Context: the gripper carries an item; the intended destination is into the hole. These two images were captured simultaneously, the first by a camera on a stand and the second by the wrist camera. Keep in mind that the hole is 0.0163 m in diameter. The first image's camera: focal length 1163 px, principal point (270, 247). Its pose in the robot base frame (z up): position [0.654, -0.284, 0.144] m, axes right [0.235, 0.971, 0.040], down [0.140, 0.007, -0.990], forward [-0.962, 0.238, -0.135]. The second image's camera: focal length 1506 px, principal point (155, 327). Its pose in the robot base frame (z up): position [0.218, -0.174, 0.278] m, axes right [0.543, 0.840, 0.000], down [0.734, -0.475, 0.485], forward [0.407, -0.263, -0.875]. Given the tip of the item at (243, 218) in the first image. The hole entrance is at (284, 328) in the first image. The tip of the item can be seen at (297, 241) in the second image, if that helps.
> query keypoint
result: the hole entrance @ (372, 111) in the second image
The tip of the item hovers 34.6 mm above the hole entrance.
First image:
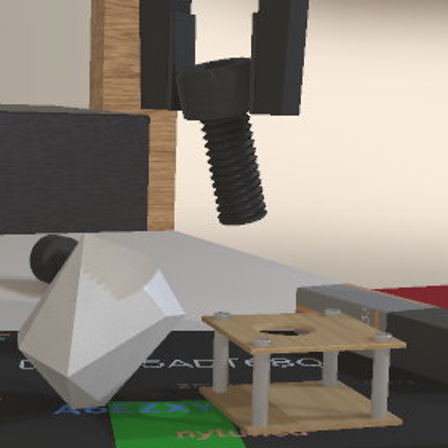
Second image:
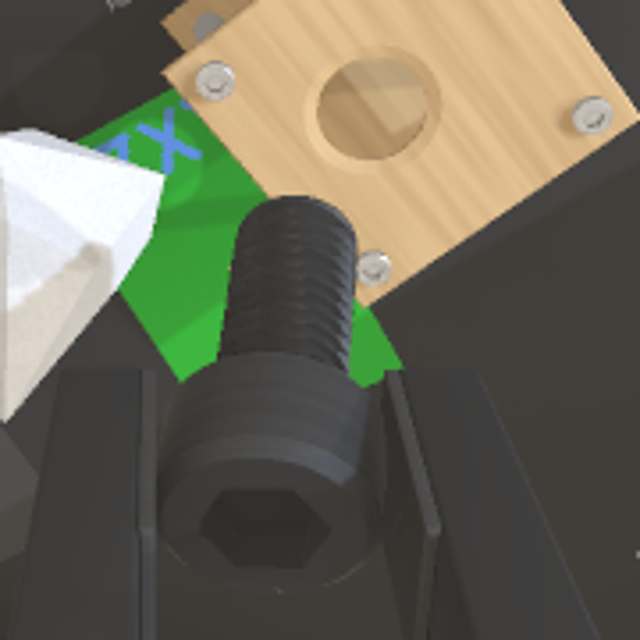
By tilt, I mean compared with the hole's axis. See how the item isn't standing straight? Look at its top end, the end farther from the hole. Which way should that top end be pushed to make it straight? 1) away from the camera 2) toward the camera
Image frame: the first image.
1
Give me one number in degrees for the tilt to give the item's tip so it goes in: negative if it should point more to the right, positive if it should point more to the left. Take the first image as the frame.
+12°
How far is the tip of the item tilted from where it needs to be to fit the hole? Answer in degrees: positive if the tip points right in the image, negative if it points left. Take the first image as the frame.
+12°
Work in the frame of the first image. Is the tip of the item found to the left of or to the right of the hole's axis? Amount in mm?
Left, 14.4 mm
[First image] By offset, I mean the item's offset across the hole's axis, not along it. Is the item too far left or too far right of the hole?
left
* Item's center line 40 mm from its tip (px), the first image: (220, 93)
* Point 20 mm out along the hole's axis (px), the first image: (287, 266)
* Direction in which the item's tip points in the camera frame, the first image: [0.17, 0.94, 0.29]
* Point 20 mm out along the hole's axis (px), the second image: (391, 164)
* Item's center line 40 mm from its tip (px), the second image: (270, 468)
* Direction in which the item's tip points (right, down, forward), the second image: [0.14, -0.66, 0.74]
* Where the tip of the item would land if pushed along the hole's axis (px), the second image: (278, 139)
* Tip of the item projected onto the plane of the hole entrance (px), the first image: (239, 326)
